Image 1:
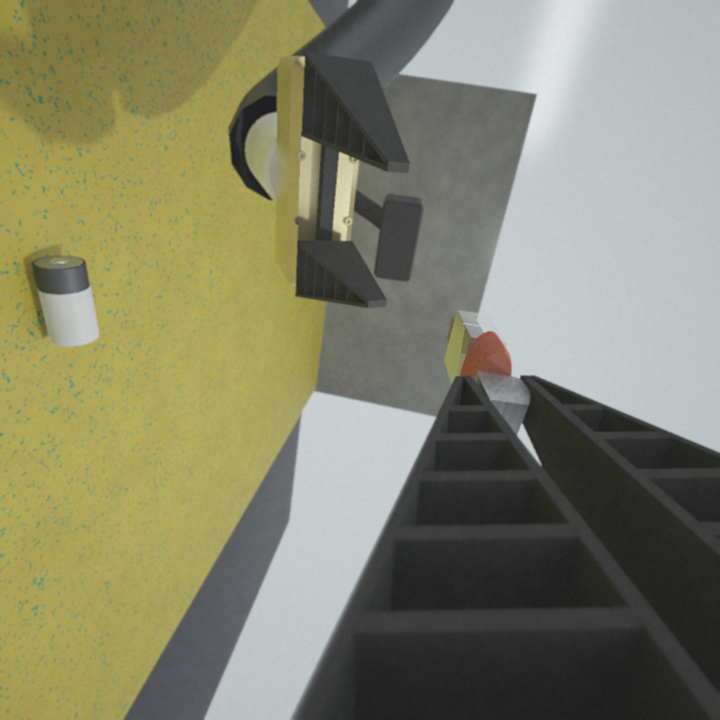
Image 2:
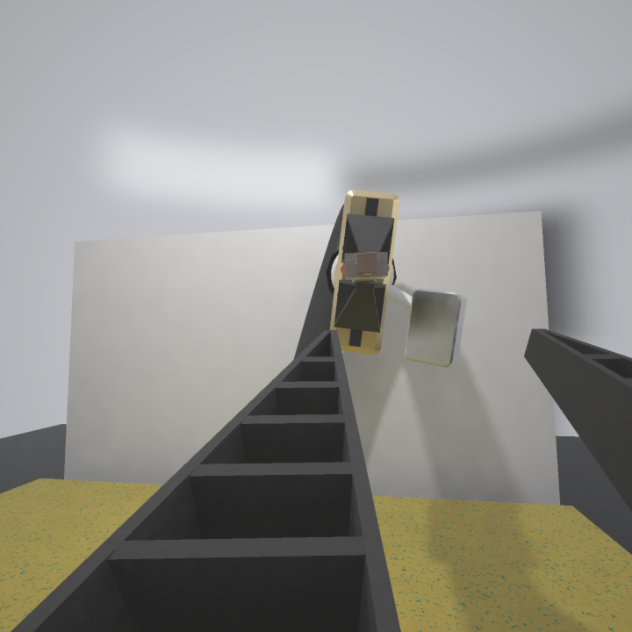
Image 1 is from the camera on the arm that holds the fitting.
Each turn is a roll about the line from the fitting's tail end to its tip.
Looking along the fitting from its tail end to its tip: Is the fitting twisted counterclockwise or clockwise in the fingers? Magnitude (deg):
8° clockwise

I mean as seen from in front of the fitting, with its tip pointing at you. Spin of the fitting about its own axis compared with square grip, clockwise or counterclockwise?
counterclockwise

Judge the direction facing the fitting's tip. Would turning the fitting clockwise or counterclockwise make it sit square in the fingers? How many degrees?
8° clockwise
